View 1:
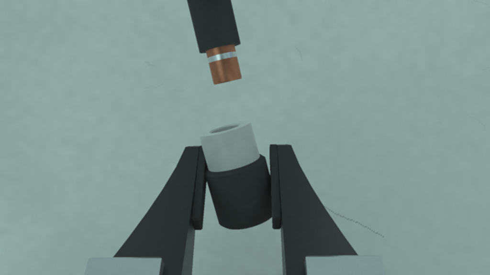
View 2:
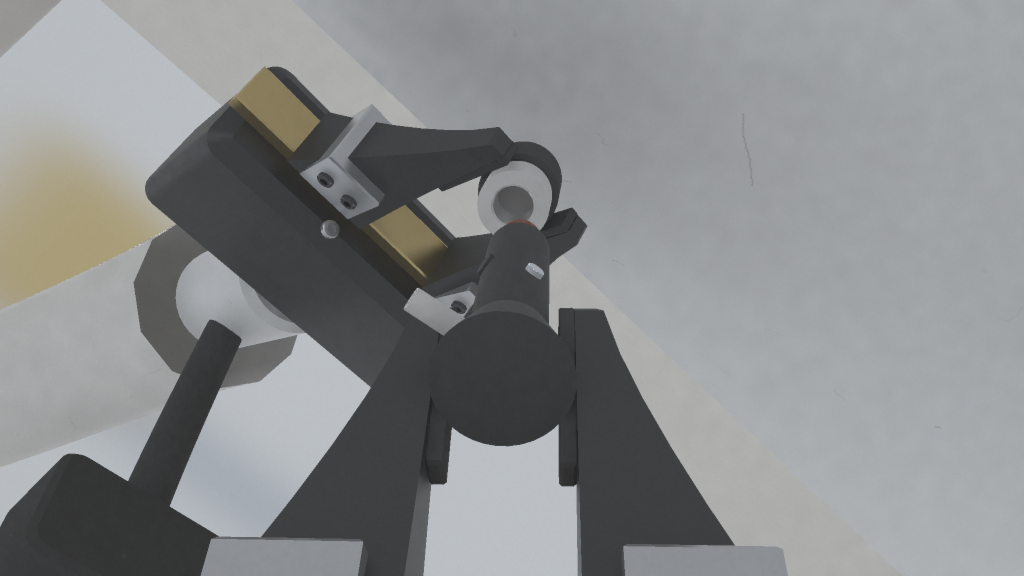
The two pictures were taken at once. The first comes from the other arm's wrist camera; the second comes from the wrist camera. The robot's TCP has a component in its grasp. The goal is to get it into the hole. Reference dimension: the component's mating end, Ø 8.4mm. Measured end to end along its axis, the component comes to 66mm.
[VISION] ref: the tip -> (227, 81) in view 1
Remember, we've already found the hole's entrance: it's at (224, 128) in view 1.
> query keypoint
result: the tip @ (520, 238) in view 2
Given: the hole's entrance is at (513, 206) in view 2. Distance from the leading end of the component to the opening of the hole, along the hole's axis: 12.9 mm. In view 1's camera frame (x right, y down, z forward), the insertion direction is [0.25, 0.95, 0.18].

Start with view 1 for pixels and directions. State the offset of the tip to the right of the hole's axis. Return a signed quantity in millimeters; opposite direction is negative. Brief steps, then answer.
Tip at (227, 81), hole at (224, 128)
Gap along the axis ≈ 12.9 mm
Pushed straight in, it lands at (239, 124)
Its miss has a component of 14.9 px to the right
Scale that way ≈ 3.4 px/mm
Offset = 14.9 / 3.4 = 4.4 mm
=> 4.4
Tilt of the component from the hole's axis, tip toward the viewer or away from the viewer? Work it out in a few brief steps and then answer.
If it were straight, the component would be seen about 88° from end-on
It's seen about 91° from end-on
Its rear end leans 91 - 88 = 3° away from the viewer, so its tip points toward the viewer
=> Toward
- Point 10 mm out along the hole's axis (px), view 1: (215, 95)
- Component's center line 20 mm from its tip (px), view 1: (211, 11)
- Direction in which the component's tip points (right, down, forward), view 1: [0.22, 0.97, 0.13]
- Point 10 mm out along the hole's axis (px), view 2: (508, 218)
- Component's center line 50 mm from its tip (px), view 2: (508, 331)
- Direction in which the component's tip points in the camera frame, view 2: [0.05, -0.33, 0.94]
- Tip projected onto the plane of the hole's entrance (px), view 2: (525, 221)
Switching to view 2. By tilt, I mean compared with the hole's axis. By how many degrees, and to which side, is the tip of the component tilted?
3° to the left
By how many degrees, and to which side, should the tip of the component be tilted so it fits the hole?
3° to the right
